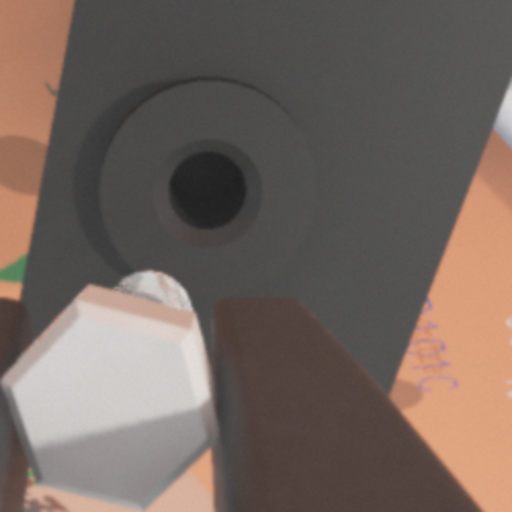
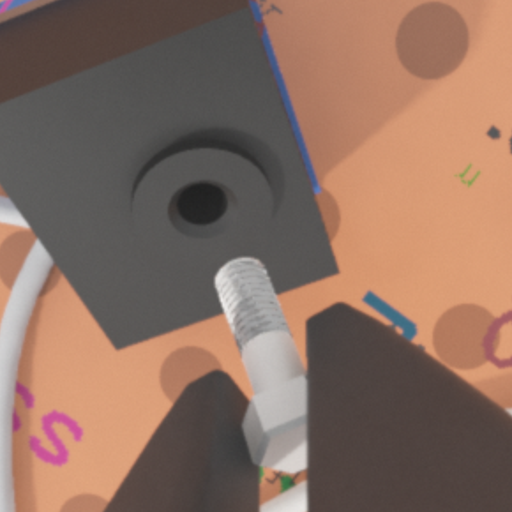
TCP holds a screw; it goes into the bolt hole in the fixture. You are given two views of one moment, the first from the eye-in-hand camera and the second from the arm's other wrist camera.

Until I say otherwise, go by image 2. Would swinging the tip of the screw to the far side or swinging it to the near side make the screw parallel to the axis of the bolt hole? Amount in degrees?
far side, 7°

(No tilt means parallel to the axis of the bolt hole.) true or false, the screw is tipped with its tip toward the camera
true

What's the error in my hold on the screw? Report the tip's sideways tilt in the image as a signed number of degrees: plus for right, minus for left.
-7°

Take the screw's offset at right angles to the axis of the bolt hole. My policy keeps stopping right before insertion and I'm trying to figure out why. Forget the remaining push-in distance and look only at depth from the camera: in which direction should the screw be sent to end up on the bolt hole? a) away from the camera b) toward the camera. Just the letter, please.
a

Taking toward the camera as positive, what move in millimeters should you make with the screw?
-6.7 mm

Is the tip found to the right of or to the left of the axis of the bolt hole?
right

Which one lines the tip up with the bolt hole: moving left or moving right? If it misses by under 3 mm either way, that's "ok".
left

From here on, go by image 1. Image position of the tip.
(149, 312)

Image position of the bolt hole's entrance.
(208, 195)

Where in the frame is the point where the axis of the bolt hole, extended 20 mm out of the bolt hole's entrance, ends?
(216, 246)

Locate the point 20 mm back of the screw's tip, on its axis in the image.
(128, 366)

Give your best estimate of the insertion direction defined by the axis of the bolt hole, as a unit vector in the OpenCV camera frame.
[0.00, -0.46, 0.89]

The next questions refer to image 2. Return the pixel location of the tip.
(239, 275)

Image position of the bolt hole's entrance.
(203, 210)

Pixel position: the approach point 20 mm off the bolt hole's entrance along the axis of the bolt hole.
(216, 285)

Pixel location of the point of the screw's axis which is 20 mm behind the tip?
(278, 378)

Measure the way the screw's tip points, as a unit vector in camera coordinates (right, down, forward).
[-0.30, -0.78, 0.55]

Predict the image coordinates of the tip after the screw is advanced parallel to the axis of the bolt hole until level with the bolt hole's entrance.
(219, 174)

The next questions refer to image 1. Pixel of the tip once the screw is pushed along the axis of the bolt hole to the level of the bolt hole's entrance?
(152, 232)
